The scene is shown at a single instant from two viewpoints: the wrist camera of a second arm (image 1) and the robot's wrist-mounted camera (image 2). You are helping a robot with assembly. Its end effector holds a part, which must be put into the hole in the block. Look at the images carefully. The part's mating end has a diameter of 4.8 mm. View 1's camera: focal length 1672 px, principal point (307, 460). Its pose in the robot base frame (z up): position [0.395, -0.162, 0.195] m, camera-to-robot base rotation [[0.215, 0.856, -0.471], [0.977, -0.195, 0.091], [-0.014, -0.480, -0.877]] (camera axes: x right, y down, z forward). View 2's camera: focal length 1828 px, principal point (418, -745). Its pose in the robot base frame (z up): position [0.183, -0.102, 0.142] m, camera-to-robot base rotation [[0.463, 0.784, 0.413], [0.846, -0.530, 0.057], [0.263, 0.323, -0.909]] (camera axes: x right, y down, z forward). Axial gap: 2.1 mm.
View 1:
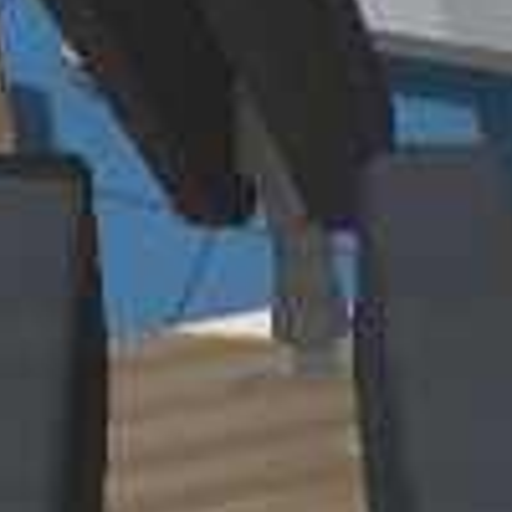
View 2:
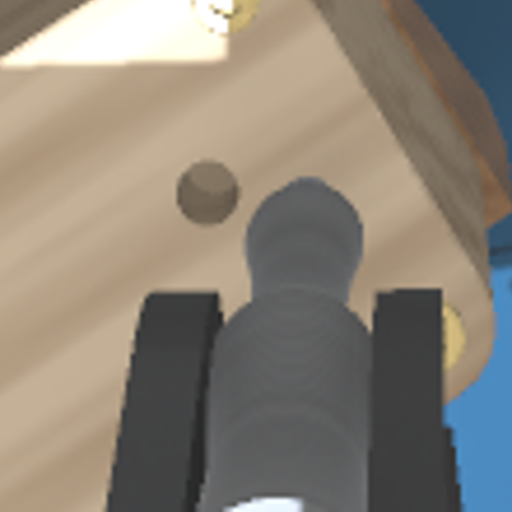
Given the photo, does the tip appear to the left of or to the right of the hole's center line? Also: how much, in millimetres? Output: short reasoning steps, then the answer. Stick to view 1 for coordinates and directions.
Tip at (317, 374), hole at (255, 383)
Gap along the axis ≈ 2.1 mm
Pushed straight in, it lands at (319, 390)
Its miss has a component of 62.2 px right
Scale that way ≈ 8.69 px/mm
Offset = 62.2 / 8.69 = 7.2 mm
Answer: right, 7.2 mm
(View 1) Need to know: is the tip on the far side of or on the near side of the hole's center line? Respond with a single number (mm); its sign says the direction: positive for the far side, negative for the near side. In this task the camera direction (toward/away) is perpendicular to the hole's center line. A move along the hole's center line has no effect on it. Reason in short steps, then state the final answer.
View 1: tip at (317, 374), hole at (255, 383)
View 2: tip at (307, 206), hole at (207, 193)
Let g be the gap along the axis, d the offset away from view 1's camera, and s the offset to the right in view 1
s ≈ 7.2 mm
In view 1 it looks -0.1 mm out along the axis: 0.87 g + 0.5 d - 0.01 s = -0.1
In view 2 it looks -0.9 mm out along the axis: 0.38 g - 0.7 d - 0.6 s = -0.9
Solving: g = 2.1 mm, d = -3.7 mm
Answer: -3.7
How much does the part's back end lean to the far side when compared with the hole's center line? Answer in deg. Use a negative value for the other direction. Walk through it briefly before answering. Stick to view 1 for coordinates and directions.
Tip at (317, 374)
20 mm back along its center line: (299, 214)
If it were straight, that would be at (296, 213)
The difference has a component of 1.3 px to the near side
At about 3.93 px/mm, that's 1.3 / 3.93 = 0.3 mm
Its back end leans asin(0.3 / 20) = 1° that way, so its tip points to the far side
Answer: -1
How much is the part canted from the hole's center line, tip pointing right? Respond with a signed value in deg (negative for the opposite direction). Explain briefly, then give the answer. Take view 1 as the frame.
Tip at (317, 374)
20 mm back along its center line: (299, 214)
If it were straight, that would be at (296, 213)
The difference has a component of 2.5 px right
At about 9.35 px/mm, that's 2.5 / 9.35 = 0.3 mm
Its back end leans asin(0.3 / 20) = 1° that way, so its tip points left
Answer: -1
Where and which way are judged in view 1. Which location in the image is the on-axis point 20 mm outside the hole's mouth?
(231, 226)
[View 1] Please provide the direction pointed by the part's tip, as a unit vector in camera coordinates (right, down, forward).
[0.10, 0.82, 0.56]
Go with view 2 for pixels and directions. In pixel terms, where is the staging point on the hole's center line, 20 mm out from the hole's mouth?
(176, 314)
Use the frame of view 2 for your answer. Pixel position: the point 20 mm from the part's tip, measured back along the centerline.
(297, 334)
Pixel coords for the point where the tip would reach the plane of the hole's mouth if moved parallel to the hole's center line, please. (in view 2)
(308, 195)
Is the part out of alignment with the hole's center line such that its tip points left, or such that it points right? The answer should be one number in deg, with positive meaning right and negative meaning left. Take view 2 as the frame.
-1
